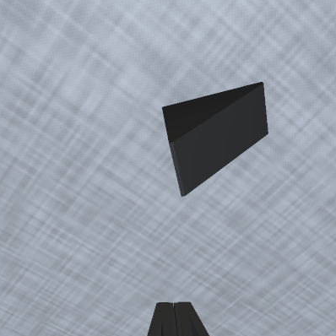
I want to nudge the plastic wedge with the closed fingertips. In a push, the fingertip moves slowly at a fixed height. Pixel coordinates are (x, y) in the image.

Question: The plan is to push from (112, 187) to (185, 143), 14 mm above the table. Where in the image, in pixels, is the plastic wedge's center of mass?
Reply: (205, 134)

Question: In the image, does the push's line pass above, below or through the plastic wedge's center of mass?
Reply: Through it

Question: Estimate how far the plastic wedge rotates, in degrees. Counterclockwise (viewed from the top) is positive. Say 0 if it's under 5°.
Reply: 0
